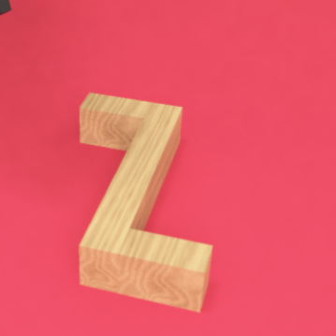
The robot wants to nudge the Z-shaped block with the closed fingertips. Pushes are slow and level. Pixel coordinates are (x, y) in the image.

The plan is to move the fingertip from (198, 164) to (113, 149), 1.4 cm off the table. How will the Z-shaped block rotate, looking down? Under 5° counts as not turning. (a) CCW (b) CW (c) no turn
a
